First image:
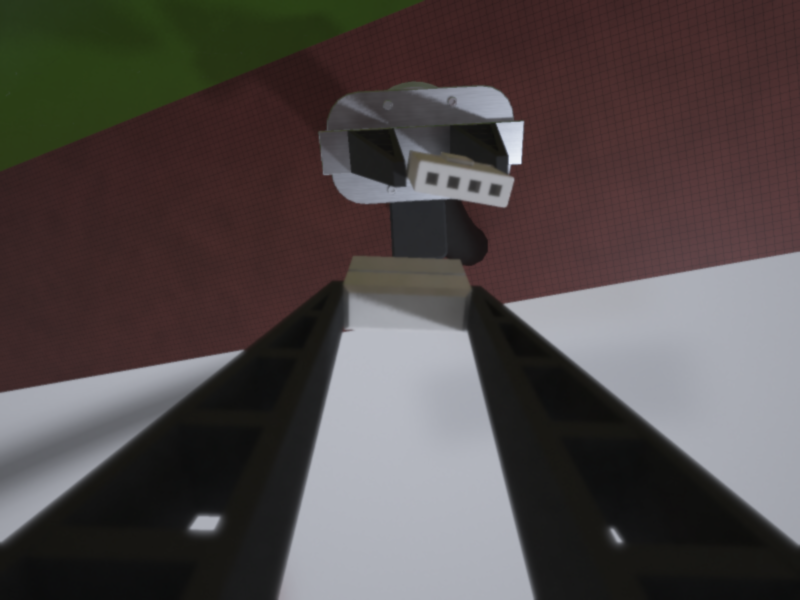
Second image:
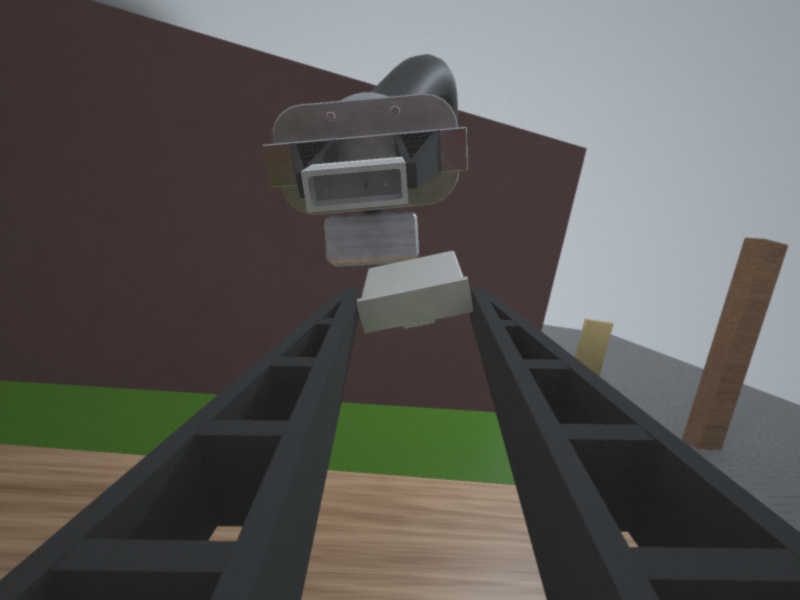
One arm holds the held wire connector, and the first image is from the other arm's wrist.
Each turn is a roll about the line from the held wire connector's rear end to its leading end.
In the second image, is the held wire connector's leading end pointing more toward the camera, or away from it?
away

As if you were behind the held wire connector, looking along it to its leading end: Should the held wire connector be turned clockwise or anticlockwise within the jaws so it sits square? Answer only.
clockwise

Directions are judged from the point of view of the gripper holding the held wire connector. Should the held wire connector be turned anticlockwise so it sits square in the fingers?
no

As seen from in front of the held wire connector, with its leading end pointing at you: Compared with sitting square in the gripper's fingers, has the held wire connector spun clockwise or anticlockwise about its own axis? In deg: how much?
13 degrees clockwise

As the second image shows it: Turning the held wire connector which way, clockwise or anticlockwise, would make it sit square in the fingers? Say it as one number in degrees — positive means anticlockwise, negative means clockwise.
-13
